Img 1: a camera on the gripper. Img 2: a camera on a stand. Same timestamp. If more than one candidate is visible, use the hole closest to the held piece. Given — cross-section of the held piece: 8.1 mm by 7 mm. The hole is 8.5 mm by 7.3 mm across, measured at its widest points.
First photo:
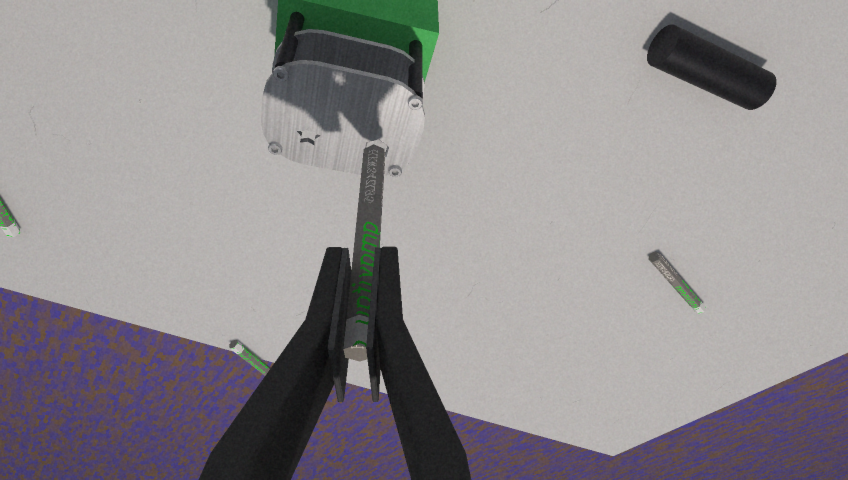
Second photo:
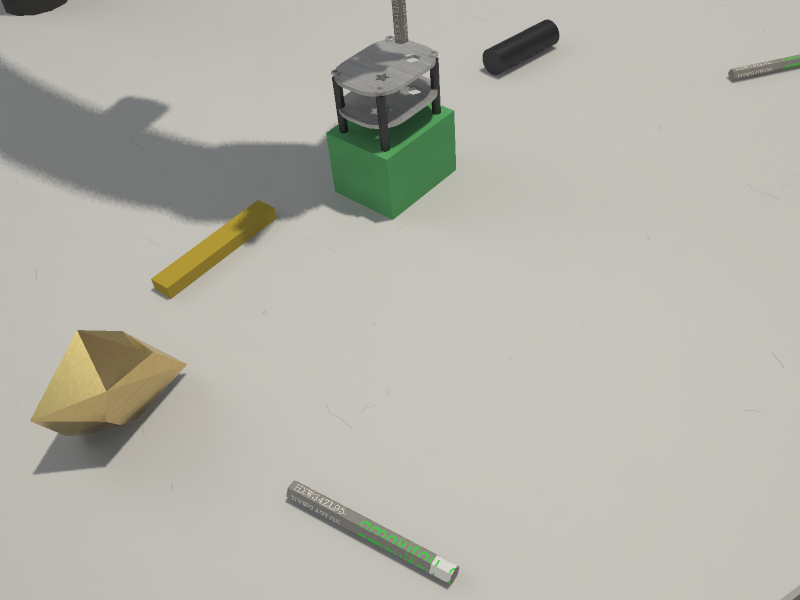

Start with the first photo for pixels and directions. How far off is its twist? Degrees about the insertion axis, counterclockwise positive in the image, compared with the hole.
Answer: +15

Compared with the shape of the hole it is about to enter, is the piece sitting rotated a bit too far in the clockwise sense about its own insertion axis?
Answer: No
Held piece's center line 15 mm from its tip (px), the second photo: [399, 13]
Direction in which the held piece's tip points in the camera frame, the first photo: [-0.01, -0.75, 0.67]
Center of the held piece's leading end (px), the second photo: [401, 40]

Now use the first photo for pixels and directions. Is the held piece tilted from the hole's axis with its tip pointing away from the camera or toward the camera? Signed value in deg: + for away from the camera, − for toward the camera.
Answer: 0
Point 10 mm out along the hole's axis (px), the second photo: [410, 40]

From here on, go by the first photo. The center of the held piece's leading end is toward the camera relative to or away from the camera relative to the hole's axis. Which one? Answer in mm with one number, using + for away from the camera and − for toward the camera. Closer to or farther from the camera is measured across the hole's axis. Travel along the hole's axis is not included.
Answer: -5.6

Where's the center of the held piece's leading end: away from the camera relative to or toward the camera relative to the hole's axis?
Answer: Toward
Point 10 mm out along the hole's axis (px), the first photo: [375, 168]
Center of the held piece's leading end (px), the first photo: [374, 153]
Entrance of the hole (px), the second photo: [412, 57]
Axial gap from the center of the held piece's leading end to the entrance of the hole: 9.0 mm
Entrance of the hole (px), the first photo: [376, 149]
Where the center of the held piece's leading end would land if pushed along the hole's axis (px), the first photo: [375, 136]
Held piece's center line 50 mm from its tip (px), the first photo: [365, 268]

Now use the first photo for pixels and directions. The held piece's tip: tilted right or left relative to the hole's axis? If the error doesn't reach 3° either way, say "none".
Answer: none
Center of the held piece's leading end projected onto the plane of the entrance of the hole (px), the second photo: [402, 56]
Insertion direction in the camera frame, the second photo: [0.07, 0.71, 0.70]
